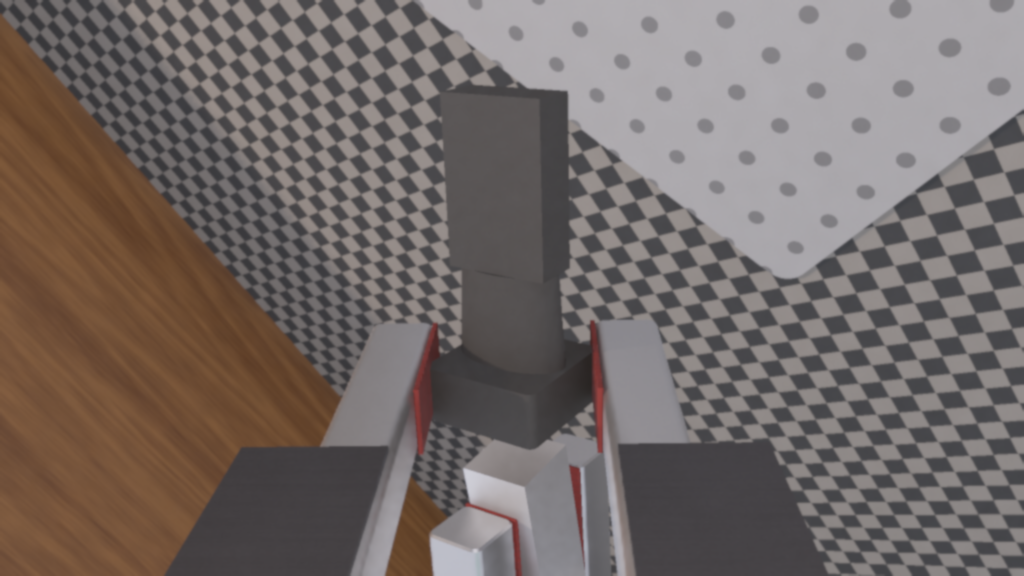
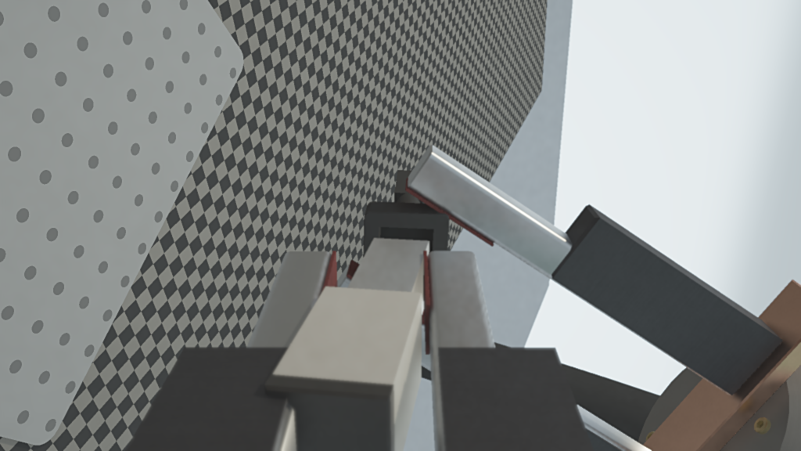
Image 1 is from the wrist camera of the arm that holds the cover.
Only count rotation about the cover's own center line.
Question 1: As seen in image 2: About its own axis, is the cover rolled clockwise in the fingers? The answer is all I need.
no

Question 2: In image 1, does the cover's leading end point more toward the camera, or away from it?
away
